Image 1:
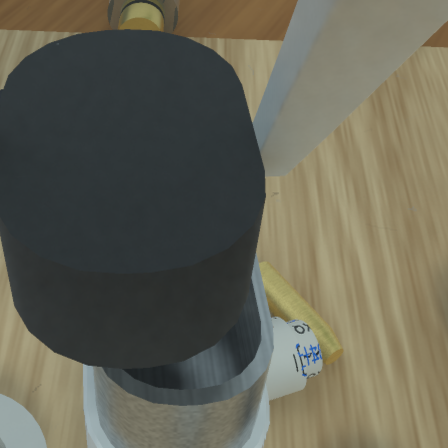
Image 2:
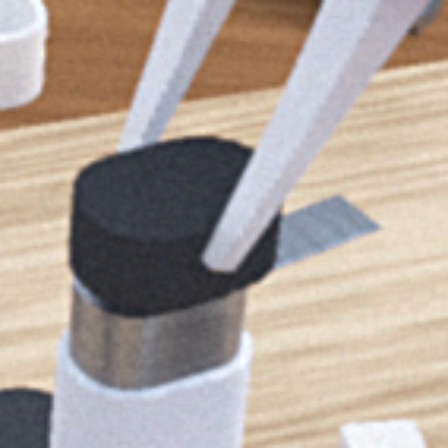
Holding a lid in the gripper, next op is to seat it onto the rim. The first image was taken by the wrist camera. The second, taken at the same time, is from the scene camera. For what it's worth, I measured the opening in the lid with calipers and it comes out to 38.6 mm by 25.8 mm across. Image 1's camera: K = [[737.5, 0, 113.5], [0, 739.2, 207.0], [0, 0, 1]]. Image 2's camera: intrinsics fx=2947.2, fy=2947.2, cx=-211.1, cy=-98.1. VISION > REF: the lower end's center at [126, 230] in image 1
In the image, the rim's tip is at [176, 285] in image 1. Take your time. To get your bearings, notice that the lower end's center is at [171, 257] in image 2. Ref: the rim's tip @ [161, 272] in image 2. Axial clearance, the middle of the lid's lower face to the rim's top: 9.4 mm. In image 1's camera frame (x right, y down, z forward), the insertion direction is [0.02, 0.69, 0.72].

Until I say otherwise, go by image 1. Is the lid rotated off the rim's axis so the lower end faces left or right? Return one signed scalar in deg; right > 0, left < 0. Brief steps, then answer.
Lower end at [126, 230]
10 mm back along its center line: [125, 176]
If it were straight, that would be at [125, 176]
The difference has a component of 0.0 px left
At about 7.97 px/mm, that's 0.0 / 7.97 = 0.0 mm
Its top leans asin(0.0 / 10) = 0° that way
Answer: 0

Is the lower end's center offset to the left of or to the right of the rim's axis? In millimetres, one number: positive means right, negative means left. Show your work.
Lower end at [126, 230], rim at [176, 285]
Gap along the axis ≈ 9.4 mm
Pushed straight on, it lands at [127, 274]
Its miss has a component of 49.6 px left
Scale that way ≈ 7.0 px/mm
Offset = 49.6 / 7.0 = 7.1 mm
Answer: -7.1

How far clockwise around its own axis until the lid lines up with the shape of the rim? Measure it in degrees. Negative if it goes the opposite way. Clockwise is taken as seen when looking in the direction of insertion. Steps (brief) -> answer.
Across its lower end, its midline runs from [14, 235] to [238, 225]
Matched to the rim, that would run from [14, 235] to [238, 225]
So it's rolled about 0°
Answer: 0

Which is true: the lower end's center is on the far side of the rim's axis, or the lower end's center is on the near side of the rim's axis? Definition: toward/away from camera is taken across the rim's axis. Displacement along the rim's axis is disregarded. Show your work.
Image 1: lower end at [126, 230], rim at [176, 285]
Image 2: lower end at [171, 257], rim at [161, 272]
Let g be the gap along the axis, d the offset away from image 1's camera, and s the offset to the right in image 1
s ≈ -7.1 mm
In image 1 it looks 6.9 mm out along the axis: 0.62 g + 0.79 d + 0.04 s = 6.9
In image 2 it looks 3.3 mm out along the axis: 0.8 g - 0.29 d + 0.53 s = 3.3
Solving: g = 9.4 mm, d = 1.7 mm
Answer: Far side

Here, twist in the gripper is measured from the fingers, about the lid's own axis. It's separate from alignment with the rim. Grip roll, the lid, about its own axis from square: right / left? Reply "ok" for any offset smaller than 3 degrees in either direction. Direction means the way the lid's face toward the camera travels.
ok
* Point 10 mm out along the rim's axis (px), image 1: [179, 239]
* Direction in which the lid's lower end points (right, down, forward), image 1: [0.02, 0.69, 0.72]
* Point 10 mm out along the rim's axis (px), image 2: [165, 233]
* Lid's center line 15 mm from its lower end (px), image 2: [177, 196]
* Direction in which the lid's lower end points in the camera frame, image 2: [-0.01, 0.87, 0.50]
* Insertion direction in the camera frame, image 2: [-0.01, 0.87, 0.50]
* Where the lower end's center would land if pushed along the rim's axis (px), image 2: [168, 294]

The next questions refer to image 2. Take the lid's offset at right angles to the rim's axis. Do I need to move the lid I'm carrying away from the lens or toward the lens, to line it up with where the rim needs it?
I need to move it away from the lens.

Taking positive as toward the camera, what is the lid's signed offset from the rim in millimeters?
+7.1 mm
